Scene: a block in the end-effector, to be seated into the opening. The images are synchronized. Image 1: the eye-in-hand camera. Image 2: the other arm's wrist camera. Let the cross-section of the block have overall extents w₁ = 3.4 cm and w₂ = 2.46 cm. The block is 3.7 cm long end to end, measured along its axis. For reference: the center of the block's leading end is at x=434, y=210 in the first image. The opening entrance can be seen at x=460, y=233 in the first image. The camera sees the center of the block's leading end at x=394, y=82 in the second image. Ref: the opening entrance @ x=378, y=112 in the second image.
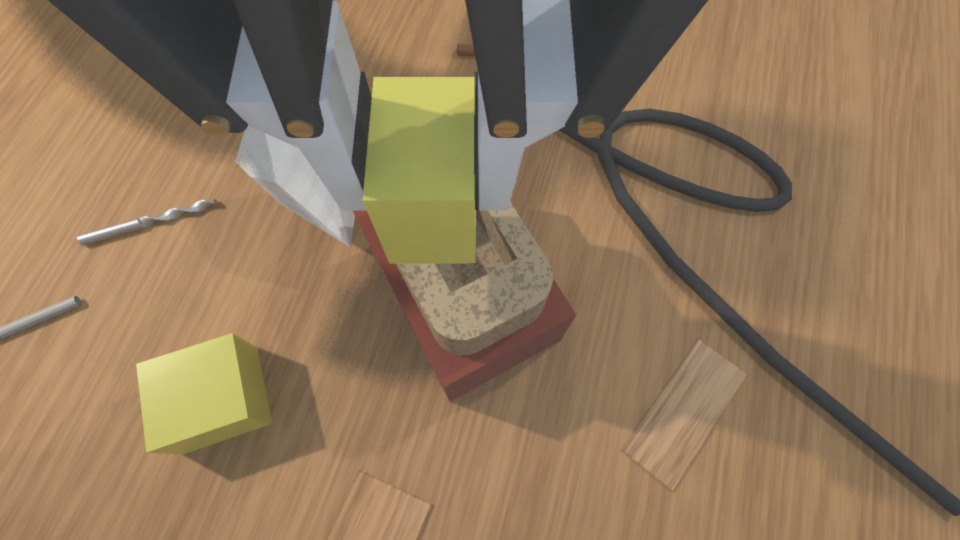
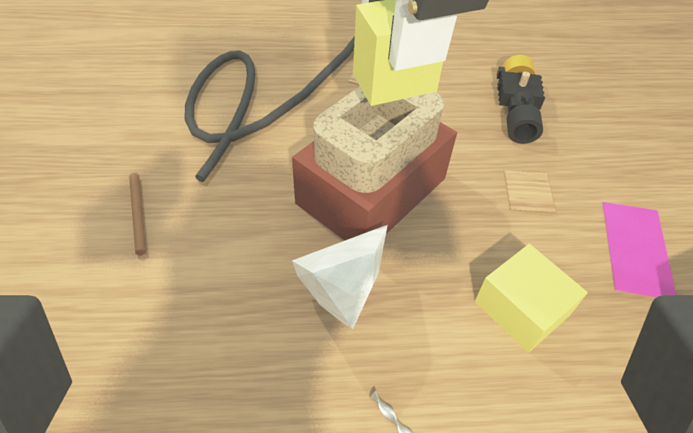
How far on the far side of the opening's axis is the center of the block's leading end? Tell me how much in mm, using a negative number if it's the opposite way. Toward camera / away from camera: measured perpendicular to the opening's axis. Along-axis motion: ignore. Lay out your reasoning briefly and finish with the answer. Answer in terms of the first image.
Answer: The first image: lower end at x=434, y=210, opening at x=460, y=233
The second image: lower end at x=394, y=82, opening at x=378, y=112
Let g be the gap along the axis, d the offset away from the first image's camera, and s the offset to the right in the first image
s ≈ -7.2 mm
In the first image it looks 7.6 mm out along the axis: 0.43 g + 0.9 d + 0.04 s = 7.6
In the second image it looks 14.7 mm out along the axis: 0.75 g - 0.36 d + 0.55 s = 14.7
Solving: g = 23.7 mm, d = -2.5 mm
Answer: -2.5
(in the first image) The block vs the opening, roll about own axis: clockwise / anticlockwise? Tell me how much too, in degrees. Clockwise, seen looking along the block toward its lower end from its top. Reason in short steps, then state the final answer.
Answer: Across its lower end, its midline runs from x=393, y=210 to x=475, y=210
Matched to the opening, that would run from x=396, y=228 to x=470, y=192
So it's rolled about 29° clockwise
Answer: 29 degrees clockwise
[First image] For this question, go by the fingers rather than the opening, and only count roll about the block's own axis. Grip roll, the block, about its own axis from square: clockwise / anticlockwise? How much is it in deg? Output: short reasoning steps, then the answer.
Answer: Across its lower end, its midline runs from x=393, y=210 to x=475, y=210
Square in the fingers, that would run from x=393, y=210 to x=475, y=210
So it's rolled about 0°
Answer: 0 degrees
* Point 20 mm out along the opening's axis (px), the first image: x=457, y=205
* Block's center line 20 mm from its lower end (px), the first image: x=428, y=174
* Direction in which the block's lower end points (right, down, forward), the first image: [0.00, 0.36, 0.93]
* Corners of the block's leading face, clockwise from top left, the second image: x=352, y=73, x=416, y=61, x=436, y=91, x=370, y=105
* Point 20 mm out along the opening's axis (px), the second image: x=382, y=81
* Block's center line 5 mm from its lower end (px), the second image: x=395, y=74
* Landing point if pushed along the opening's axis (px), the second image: x=389, y=119
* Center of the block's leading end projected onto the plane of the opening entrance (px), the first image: x=440, y=242
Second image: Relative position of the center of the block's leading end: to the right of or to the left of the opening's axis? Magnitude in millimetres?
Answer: 6.0 mm right
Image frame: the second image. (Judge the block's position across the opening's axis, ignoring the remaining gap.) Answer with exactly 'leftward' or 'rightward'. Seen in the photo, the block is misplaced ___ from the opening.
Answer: rightward
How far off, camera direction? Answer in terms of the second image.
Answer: 4.6 mm too close to the camera.
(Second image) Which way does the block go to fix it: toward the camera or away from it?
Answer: Away from the camera, 4.6 mm.
